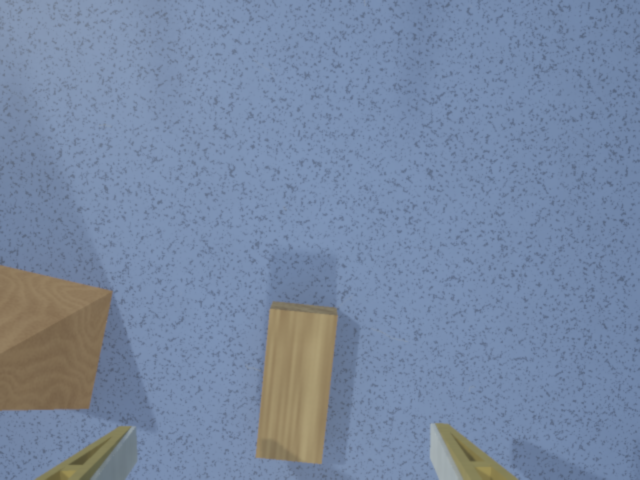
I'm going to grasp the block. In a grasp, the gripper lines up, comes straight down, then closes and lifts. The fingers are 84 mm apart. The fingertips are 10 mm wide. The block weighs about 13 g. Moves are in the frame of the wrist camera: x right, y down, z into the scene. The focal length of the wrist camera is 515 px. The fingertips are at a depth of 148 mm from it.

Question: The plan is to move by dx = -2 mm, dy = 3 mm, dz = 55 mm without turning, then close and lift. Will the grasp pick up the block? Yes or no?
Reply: Yes

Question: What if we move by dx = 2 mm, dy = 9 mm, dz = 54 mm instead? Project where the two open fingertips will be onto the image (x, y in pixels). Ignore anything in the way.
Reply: (191, 412) and (405, 410)
